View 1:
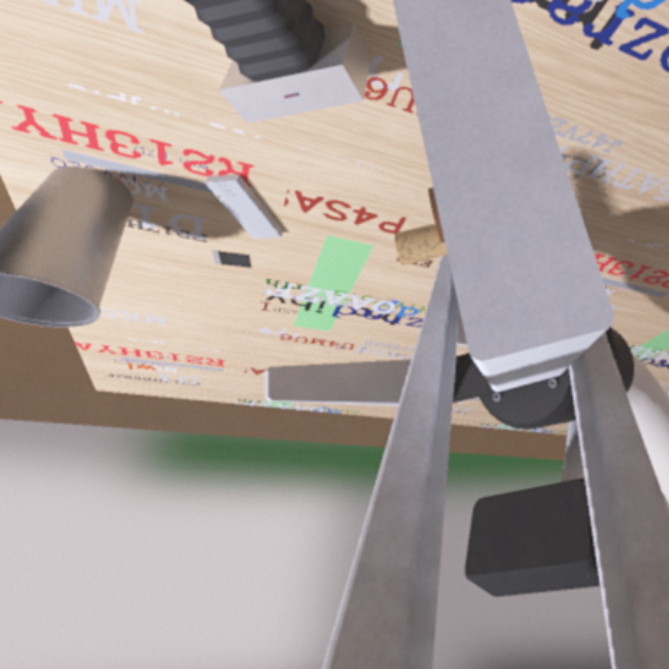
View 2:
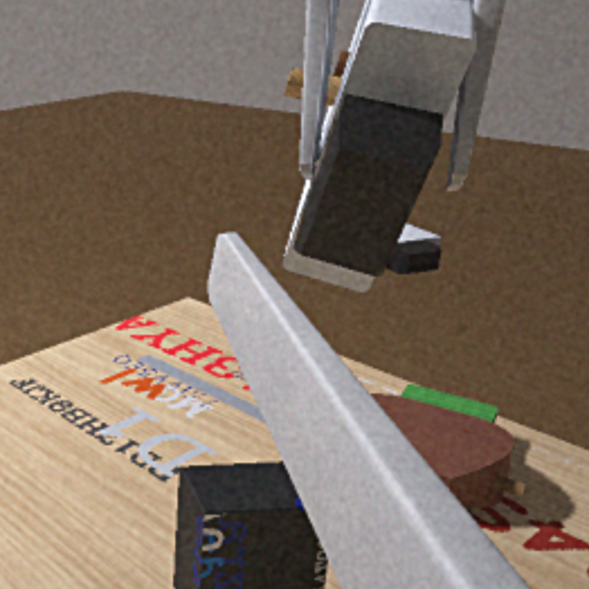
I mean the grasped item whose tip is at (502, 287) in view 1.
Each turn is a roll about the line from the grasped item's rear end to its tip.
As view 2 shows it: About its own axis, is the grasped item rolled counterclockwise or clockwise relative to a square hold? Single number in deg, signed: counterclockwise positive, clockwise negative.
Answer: -12

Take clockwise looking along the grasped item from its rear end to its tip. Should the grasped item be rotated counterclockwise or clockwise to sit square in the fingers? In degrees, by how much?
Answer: 12 degrees clockwise

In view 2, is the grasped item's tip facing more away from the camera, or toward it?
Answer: toward

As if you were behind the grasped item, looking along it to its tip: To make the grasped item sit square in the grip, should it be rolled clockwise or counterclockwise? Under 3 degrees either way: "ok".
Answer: clockwise
